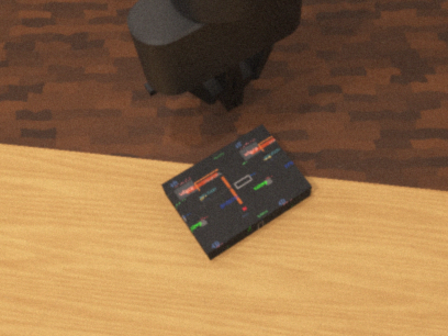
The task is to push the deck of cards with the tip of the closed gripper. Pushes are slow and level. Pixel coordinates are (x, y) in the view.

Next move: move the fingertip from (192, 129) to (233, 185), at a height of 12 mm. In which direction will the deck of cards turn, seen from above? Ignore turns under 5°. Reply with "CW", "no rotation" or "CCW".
no rotation
